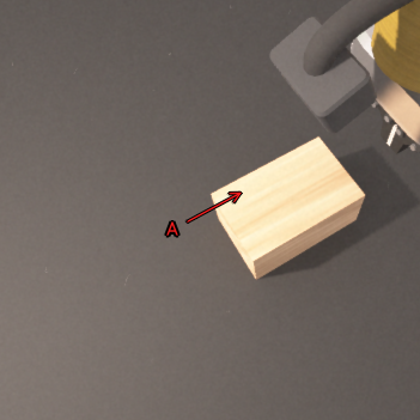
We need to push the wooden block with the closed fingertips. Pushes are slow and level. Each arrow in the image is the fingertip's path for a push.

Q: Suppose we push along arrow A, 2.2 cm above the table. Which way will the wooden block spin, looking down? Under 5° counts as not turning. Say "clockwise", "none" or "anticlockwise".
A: clockwise
